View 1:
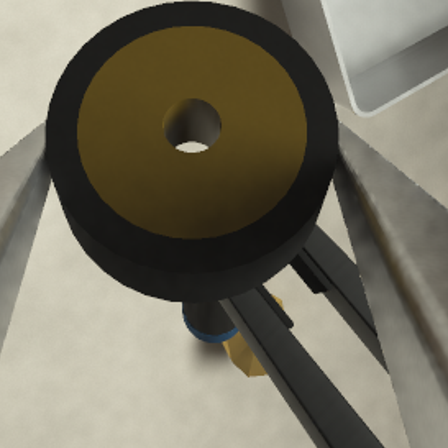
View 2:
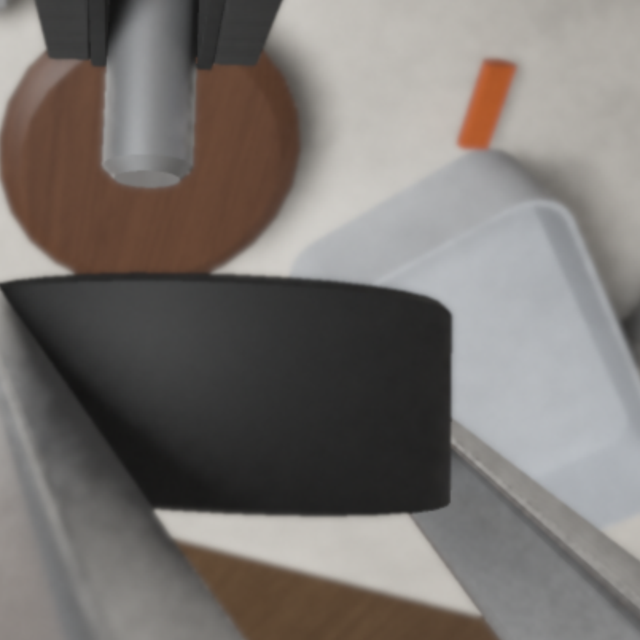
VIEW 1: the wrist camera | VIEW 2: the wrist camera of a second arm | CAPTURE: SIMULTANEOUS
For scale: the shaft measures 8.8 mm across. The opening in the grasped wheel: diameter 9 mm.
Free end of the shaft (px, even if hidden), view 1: (224, 178)
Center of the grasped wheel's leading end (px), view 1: (191, 166)
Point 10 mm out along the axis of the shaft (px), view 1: (226, 156)
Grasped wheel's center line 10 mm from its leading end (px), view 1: (191, 143)
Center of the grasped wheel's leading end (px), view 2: (203, 305)
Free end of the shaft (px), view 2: (147, 179)
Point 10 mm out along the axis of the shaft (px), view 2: (142, 282)
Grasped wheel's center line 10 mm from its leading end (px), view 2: (200, 408)
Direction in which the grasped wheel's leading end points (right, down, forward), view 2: [0.04, -1.00, 0.08]
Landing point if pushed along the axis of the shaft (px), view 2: (207, 186)
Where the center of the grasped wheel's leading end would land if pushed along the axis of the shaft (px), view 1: (191, 191)
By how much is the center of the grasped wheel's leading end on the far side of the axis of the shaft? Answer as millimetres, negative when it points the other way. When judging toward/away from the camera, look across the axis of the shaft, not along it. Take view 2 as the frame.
2
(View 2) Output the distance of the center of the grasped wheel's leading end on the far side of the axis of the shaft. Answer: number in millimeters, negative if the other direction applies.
2
